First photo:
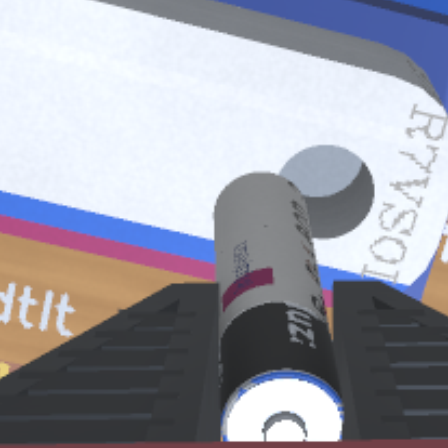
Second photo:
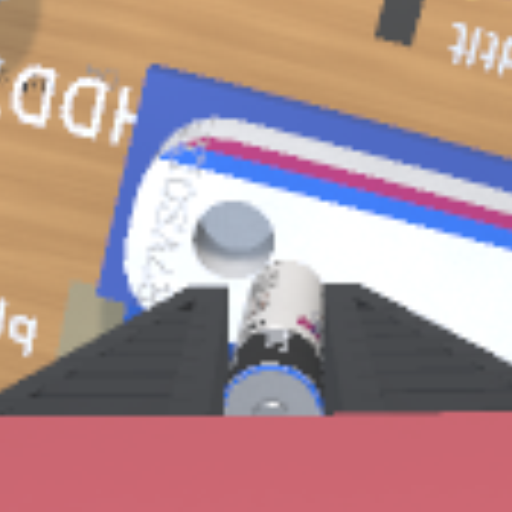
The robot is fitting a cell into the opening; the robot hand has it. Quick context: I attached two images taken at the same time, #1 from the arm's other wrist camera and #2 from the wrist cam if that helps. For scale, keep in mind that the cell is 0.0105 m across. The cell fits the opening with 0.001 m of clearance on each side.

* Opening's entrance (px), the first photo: (324, 192)
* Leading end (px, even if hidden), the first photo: (260, 213)
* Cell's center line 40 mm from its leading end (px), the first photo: (281, 402)
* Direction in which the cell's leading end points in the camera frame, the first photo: [-0.07, -0.44, 0.89]
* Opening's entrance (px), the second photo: (233, 240)
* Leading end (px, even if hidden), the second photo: (286, 295)
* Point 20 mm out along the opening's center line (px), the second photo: (225, 281)
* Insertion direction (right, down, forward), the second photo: [0.01, -0.31, 0.95]
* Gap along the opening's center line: 16 mm
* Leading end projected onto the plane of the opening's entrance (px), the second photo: (287, 261)
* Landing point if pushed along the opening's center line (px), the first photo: (258, 167)
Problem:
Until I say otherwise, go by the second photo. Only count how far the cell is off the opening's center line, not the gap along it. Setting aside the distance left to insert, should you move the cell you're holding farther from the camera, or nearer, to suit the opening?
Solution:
Nearer
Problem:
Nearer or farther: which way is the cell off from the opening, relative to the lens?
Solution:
Farther
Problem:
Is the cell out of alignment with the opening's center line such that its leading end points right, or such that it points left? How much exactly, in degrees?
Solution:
Right, 2°
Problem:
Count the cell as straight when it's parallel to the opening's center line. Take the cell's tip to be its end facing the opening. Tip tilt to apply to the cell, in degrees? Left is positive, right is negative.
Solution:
+2°
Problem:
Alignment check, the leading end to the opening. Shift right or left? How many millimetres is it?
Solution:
Left, 9 mm
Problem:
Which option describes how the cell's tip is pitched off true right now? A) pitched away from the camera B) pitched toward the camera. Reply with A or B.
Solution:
A
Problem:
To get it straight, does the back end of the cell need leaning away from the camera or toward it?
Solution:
Away from the camera
